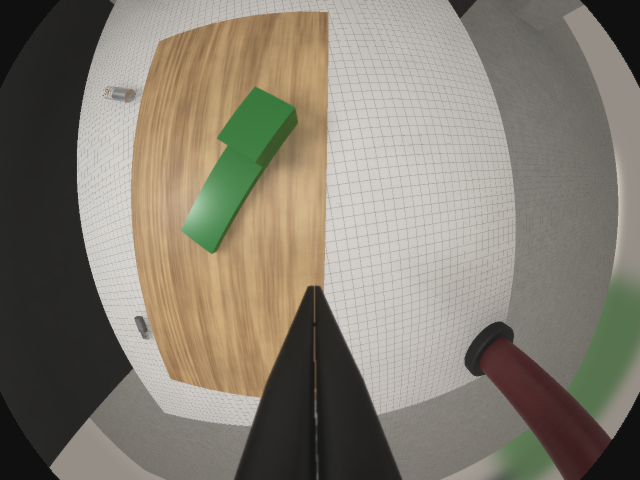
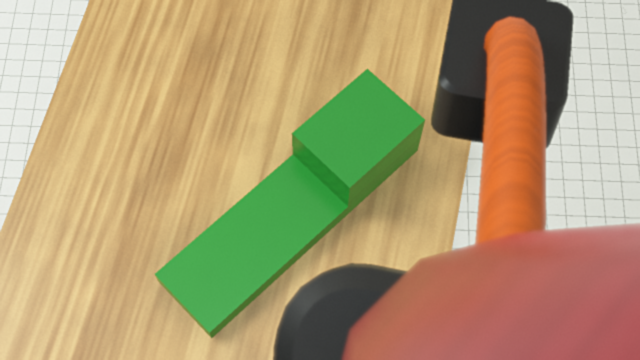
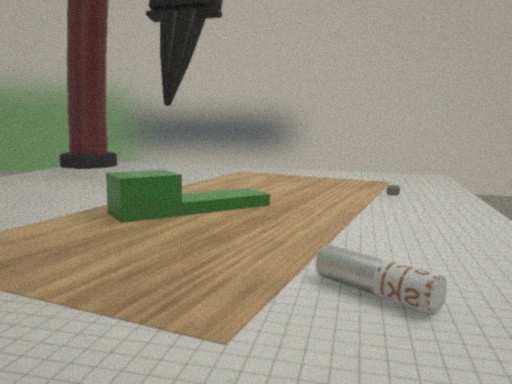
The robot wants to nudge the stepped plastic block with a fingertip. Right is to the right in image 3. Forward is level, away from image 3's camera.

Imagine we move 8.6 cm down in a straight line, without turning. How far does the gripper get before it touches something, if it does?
All the way
